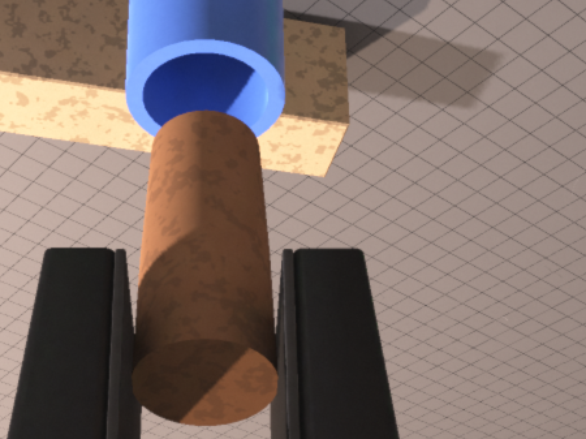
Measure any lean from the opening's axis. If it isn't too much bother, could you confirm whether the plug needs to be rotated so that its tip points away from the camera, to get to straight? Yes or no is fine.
No
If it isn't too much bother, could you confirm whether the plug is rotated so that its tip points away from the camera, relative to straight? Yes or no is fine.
Yes
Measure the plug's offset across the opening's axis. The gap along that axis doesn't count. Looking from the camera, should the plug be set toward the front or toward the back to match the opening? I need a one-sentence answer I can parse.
It should be set toward the back.
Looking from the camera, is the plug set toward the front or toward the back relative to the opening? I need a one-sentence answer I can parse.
It is set toward the front.
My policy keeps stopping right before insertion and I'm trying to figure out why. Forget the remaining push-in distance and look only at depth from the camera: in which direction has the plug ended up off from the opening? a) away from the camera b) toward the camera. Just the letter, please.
b
